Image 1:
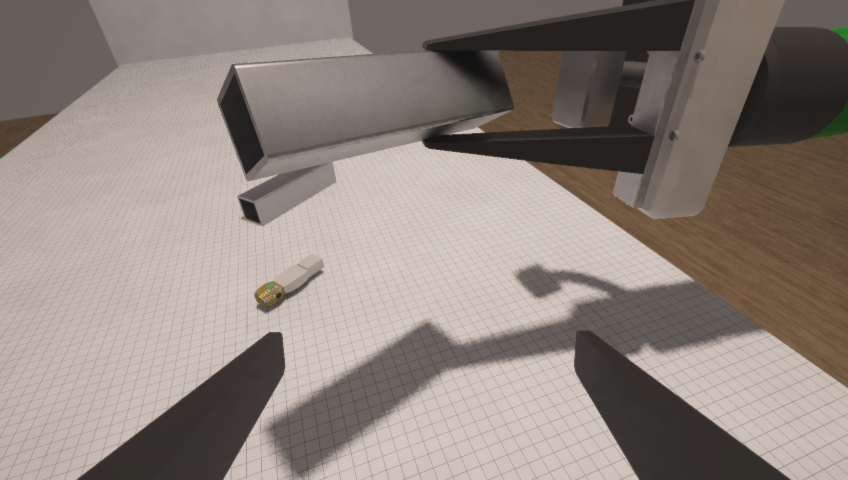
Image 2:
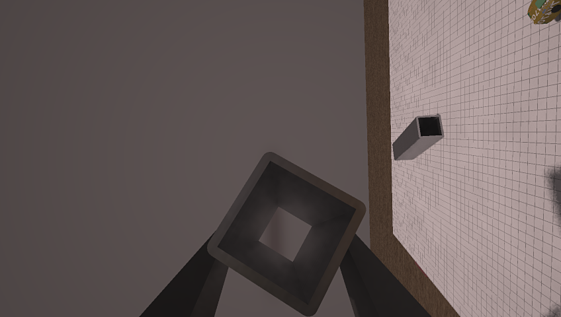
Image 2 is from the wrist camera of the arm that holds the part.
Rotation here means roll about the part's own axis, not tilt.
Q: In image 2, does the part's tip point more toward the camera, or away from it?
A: Away
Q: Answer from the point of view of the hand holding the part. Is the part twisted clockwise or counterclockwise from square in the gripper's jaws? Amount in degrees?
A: 31° clockwise
